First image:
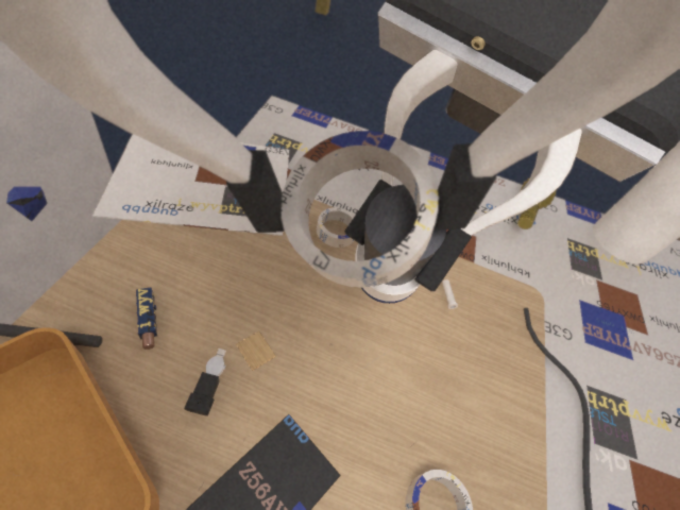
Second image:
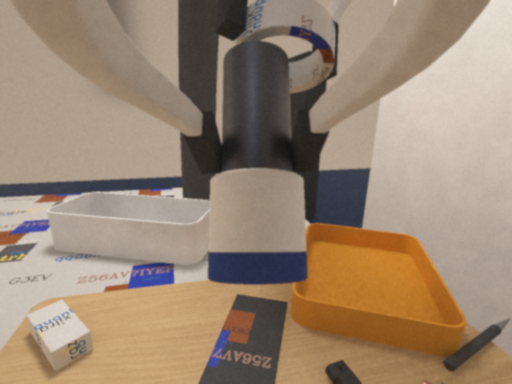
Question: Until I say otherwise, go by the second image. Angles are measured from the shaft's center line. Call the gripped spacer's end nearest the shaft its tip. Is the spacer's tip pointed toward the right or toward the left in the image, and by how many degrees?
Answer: Toward the left, 5°
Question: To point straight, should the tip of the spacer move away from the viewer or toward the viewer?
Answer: away
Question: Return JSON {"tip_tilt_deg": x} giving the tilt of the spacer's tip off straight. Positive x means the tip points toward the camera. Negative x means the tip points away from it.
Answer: {"tip_tilt_deg": 3}
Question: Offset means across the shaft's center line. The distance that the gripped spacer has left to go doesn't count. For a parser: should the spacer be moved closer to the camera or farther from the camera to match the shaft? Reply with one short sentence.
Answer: It should be moved closer to the camera.
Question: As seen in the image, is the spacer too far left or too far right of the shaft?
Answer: Too far right
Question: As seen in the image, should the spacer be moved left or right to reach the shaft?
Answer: Left
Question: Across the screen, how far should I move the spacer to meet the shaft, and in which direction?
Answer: 10 mm to the left
